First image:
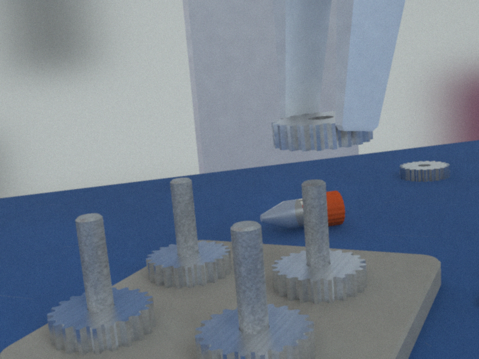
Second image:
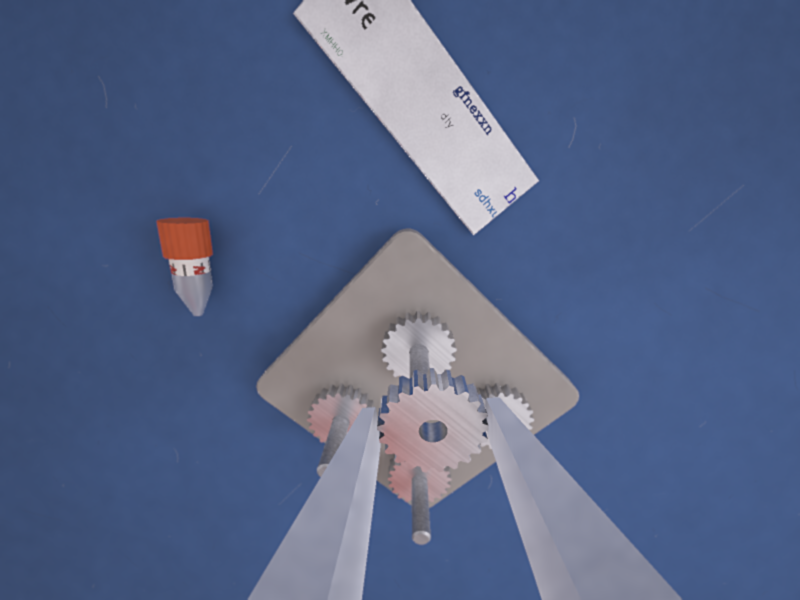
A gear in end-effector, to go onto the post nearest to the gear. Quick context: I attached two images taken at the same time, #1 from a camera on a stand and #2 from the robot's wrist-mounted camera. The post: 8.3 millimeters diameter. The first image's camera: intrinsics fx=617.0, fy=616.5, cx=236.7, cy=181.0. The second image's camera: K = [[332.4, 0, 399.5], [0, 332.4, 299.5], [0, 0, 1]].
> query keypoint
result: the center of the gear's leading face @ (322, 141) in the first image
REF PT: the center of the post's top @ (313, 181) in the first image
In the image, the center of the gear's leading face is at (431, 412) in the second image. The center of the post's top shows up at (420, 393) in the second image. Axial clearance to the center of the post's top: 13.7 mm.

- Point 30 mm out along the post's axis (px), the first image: (308, 93)
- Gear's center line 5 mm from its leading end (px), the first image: (321, 127)
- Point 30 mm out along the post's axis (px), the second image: (424, 460)
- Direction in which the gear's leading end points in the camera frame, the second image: [0.02, -0.37, 0.93]
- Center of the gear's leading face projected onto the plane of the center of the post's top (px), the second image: (428, 386)
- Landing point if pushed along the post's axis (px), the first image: (325, 181)
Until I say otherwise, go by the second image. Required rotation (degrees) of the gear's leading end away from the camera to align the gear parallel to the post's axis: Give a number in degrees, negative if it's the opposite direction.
+2
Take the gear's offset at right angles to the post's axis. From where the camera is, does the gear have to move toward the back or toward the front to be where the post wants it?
back
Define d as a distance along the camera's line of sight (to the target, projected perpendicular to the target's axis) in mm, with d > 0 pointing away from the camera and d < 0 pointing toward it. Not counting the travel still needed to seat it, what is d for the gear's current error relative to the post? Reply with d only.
-2.8
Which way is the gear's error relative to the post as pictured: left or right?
Right
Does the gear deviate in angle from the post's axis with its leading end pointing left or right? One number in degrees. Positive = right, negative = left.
0
